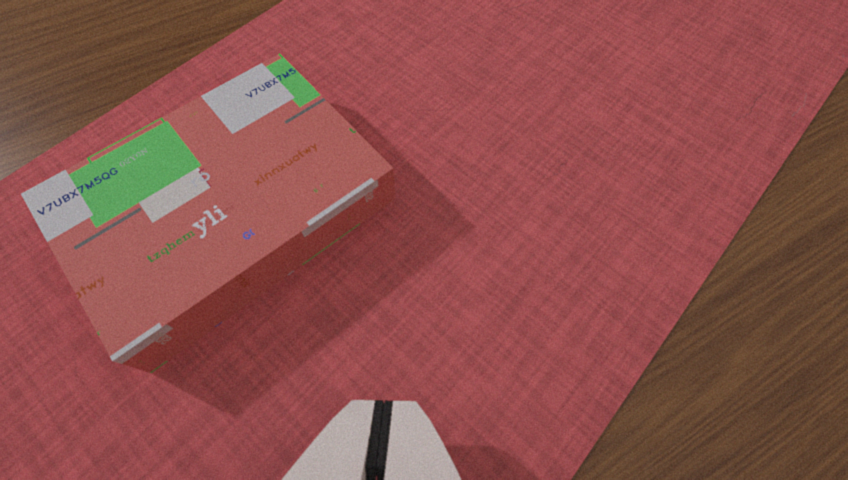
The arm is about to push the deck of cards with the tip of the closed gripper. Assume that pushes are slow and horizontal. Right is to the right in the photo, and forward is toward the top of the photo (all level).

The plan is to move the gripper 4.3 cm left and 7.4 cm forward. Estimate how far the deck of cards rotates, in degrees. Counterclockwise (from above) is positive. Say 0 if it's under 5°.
17
